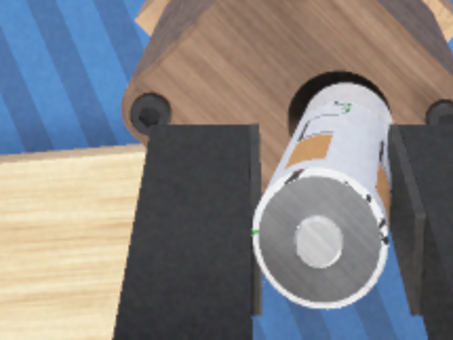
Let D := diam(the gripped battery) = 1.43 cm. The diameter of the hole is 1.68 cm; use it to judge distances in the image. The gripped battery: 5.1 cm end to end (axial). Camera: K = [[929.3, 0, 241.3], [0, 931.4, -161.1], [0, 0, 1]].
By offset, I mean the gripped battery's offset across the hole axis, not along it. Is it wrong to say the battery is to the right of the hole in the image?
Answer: No
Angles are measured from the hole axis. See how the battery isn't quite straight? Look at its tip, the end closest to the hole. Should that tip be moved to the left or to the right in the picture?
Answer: Left
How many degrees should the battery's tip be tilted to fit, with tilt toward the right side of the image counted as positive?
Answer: -5°
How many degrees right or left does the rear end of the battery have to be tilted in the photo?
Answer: 5° right.
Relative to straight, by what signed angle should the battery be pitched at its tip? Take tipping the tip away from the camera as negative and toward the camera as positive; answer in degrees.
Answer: +12°
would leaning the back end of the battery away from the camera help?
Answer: yes
